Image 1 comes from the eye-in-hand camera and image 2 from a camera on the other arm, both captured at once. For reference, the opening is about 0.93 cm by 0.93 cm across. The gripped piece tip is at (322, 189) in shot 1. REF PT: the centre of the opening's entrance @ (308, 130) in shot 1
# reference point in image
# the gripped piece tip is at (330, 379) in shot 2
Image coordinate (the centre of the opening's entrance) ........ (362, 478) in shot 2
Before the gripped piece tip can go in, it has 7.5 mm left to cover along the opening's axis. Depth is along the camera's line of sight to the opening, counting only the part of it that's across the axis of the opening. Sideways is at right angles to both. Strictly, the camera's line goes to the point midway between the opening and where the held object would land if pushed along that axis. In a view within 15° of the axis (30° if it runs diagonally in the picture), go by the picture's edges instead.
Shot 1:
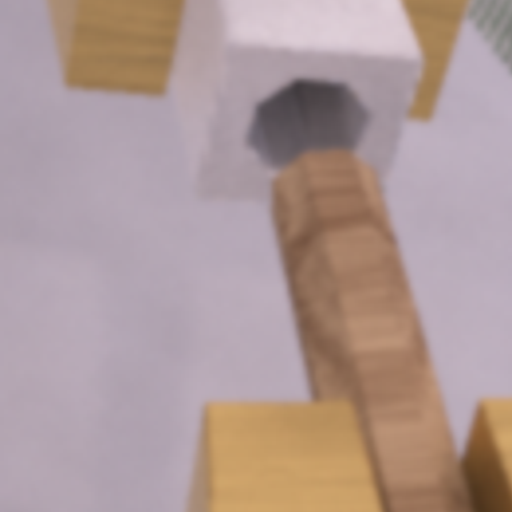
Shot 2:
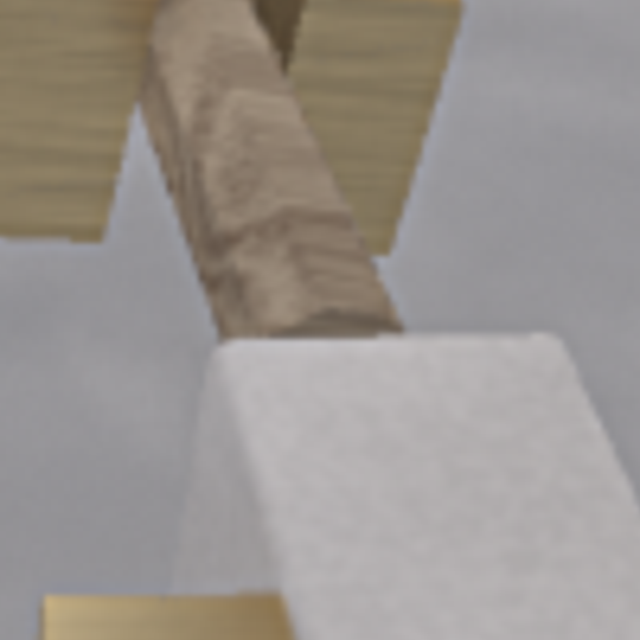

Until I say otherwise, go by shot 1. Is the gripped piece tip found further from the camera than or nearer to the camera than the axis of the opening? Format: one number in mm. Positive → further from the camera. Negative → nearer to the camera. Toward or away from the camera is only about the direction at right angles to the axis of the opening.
-0.1

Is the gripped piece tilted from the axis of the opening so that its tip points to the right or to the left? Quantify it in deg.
0°

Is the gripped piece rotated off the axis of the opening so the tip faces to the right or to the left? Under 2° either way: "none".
none

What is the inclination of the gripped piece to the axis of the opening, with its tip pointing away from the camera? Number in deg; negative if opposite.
-2
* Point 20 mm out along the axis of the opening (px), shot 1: (354, 302)
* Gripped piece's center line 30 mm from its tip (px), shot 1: (399, 500)
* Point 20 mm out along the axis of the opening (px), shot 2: (273, 232)
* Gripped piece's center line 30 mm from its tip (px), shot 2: (205, 73)
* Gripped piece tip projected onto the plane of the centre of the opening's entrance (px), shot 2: (365, 478)
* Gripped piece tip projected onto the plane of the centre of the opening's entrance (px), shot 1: (306, 130)
